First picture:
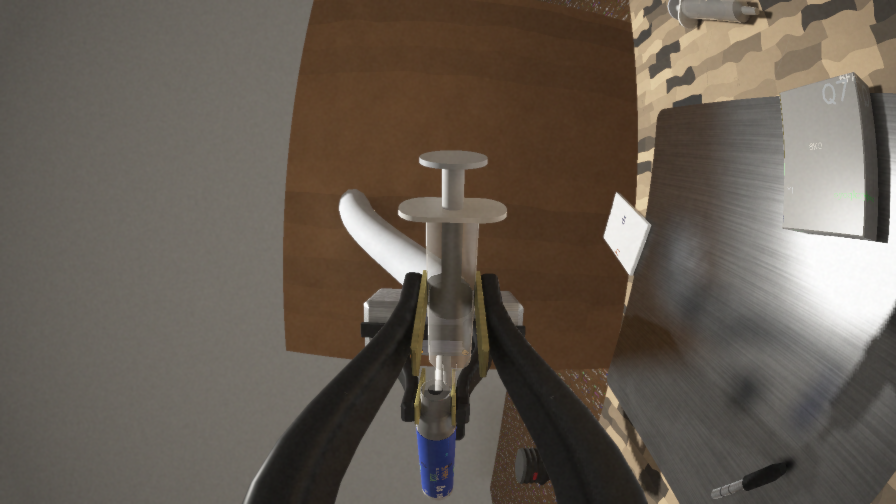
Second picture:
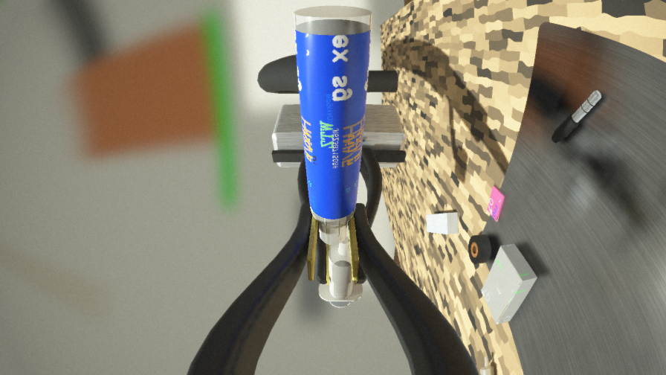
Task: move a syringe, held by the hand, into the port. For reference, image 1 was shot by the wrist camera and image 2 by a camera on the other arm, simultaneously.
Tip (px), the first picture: (449, 381)
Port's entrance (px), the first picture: (435, 389)
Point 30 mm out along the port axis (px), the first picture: (434, 334)
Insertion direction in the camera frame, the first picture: [-0.01, 0.90, 0.44]
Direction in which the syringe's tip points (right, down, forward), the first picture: [-0.01, 0.89, 0.45]
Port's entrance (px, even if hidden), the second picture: (333, 234)
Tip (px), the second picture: (344, 239)
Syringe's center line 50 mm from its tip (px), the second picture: (341, 278)
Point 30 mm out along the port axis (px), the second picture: (333, 261)
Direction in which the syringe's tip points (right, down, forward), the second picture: [0.00, -0.66, -0.75]
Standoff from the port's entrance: 4 mm
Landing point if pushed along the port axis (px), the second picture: (344, 235)
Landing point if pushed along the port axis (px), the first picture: (449, 388)
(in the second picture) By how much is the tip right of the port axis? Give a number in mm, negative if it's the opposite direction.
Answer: 6
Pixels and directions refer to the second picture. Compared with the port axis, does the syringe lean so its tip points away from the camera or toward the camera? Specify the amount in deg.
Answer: Toward, 1°
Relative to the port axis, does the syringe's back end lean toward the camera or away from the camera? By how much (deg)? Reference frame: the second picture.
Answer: Away, 1°
